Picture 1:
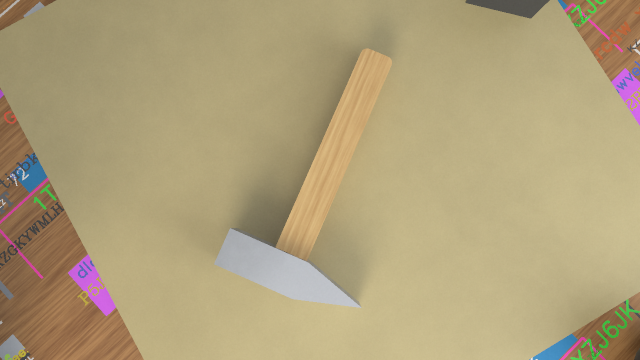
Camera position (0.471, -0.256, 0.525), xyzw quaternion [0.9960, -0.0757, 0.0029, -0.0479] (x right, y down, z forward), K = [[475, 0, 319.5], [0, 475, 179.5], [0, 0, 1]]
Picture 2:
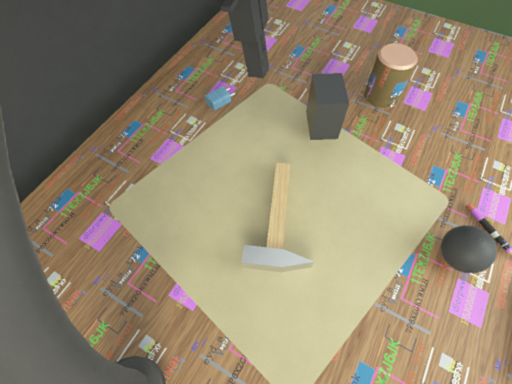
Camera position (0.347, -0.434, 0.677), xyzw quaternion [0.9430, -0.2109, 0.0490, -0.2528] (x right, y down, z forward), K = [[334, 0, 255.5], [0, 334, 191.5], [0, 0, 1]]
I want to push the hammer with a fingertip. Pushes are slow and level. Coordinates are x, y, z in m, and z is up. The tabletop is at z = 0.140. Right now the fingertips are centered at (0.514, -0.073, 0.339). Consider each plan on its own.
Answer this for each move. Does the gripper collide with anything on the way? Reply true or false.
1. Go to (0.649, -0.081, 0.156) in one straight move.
true
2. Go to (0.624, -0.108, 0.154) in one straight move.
true
